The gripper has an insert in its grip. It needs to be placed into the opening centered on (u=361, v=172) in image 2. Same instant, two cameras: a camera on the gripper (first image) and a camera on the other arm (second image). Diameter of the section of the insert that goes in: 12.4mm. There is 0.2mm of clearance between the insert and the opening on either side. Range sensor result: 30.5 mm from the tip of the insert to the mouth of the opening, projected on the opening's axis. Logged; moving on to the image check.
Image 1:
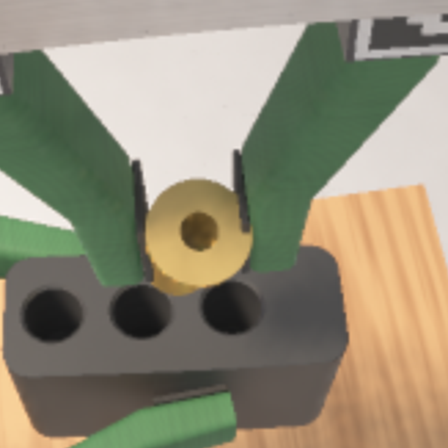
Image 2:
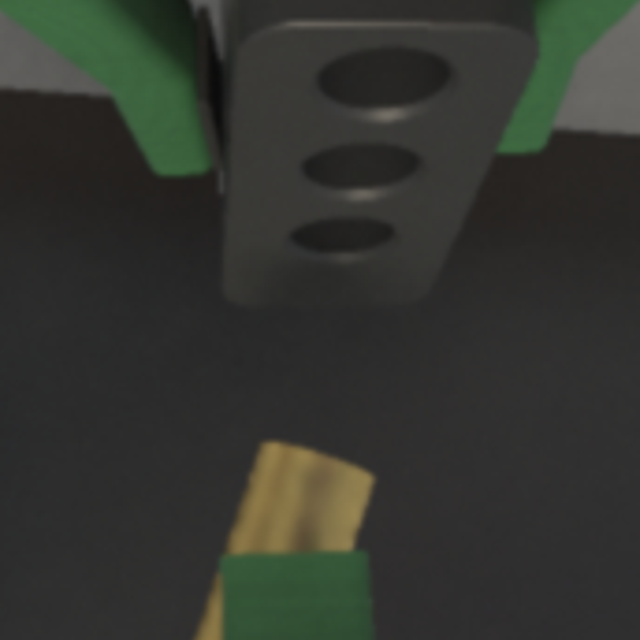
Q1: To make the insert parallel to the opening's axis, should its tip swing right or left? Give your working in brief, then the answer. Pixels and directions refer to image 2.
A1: Tip at [317, 462]
10 mm back along its center line: [288, 551]
If it were straight, that would be at [322, 554]
The difference has a component of 33.7 px left
At about 9.65 px/mm, that's 33.7 / 9.65 = 3.5 mm
Its rear end leans asin(3.5 / 10) = 20° that way, so its tip points right
Answer: Left

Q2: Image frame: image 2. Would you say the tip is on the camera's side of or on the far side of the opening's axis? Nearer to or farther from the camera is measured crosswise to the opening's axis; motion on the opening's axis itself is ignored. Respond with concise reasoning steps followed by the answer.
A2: Image 2: tip at [317, 462], opening at [361, 172]
Image 1: tip at [177, 261], opening at [142, 309]
Let g be the gap along the axis, d the offset away from image 2's camera, and s the offset to the right in image 2
s ≈ -6.4 mm
In image 2 it looks 30.3 mm out along the axis: 0.9 g + 0.43 d + 0.01 s = 30.3
In image 1 it looks 7.2 mm across the axis (right is positive): 1.0 d - 0.08 s = 7.2
Solving: g = 30.5 mm, d = 6.7 mm
Answer: Far side

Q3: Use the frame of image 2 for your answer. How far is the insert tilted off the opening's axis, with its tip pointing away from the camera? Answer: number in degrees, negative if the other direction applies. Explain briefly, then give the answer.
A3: If it were straight, the insert would be seen about 78° from end-on
It's seen about 82° from end-on
Its rear end leans 82 - 78 = 4° away from the camera, so its tip points towards the camera
Answer: -4

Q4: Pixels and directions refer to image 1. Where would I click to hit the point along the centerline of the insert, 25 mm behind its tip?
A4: [195, 236]

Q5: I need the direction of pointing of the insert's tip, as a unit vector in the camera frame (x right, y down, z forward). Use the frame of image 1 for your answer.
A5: [-0.11, 0.19, 0.97]

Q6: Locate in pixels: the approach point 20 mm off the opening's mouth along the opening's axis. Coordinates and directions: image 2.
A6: [372, 346]

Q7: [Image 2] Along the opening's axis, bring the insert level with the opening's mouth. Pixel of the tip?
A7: [305, 200]

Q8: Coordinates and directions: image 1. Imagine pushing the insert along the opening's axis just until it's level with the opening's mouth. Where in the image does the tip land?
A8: [177, 331]
